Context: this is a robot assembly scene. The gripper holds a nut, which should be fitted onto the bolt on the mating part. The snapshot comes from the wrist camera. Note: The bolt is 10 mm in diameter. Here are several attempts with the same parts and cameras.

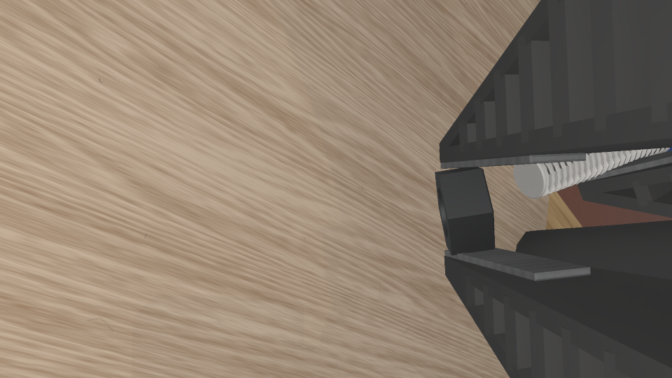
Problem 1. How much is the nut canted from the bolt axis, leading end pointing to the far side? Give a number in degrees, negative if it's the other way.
-24

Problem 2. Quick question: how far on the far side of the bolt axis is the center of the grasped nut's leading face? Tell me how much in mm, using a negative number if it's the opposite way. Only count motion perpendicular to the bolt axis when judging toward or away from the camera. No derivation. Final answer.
-1

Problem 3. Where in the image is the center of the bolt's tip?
[528, 177]

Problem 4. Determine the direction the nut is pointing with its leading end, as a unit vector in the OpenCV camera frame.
[0.98, -0.16, -0.11]

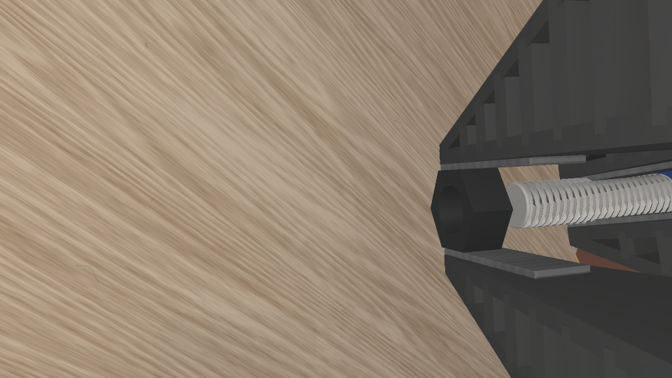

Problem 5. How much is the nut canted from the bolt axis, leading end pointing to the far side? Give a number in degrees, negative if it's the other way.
0

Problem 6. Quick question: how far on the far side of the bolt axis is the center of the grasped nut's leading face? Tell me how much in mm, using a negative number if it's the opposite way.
0

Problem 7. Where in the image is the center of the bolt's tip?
[513, 205]

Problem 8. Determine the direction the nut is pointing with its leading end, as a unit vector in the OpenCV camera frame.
[0.96, -0.05, 0.26]

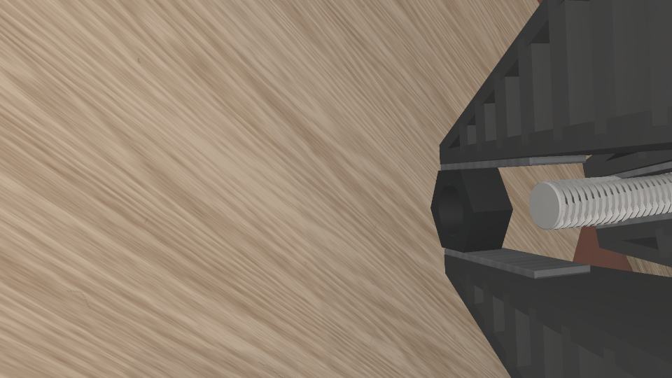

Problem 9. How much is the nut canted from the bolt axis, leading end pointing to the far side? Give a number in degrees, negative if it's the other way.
-2

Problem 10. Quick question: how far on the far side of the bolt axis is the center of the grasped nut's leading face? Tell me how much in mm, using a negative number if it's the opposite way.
6

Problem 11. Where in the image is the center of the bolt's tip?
[543, 205]

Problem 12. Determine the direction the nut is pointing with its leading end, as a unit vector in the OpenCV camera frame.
[0.96, -0.05, 0.26]

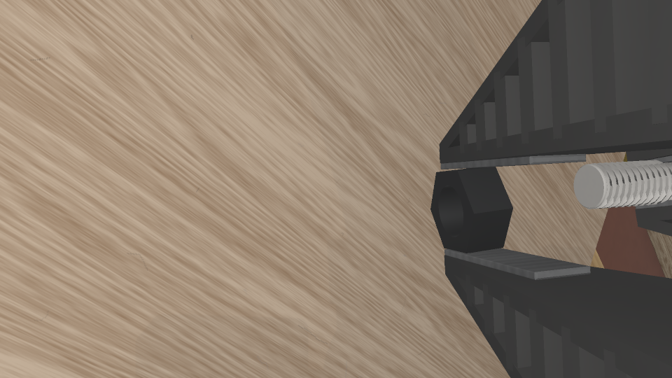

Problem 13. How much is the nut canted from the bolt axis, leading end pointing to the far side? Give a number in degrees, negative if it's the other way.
0

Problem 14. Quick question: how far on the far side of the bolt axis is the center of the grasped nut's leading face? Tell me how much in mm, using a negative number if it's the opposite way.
2

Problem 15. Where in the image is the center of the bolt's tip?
[588, 186]

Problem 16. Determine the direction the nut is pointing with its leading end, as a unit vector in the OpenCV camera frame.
[0.96, -0.12, 0.26]
